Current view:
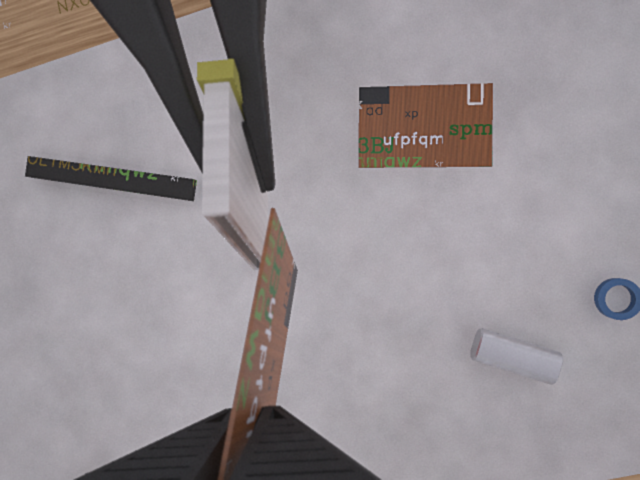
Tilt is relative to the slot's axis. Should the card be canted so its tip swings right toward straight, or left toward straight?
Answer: Left

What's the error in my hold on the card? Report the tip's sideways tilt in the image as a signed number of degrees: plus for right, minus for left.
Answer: 12°

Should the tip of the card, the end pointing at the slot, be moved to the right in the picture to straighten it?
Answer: No

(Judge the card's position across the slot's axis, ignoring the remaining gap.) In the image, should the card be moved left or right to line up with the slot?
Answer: Left

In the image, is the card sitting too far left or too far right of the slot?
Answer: Right

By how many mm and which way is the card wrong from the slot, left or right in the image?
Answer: 13 mm right

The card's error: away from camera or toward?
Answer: Toward the camera.
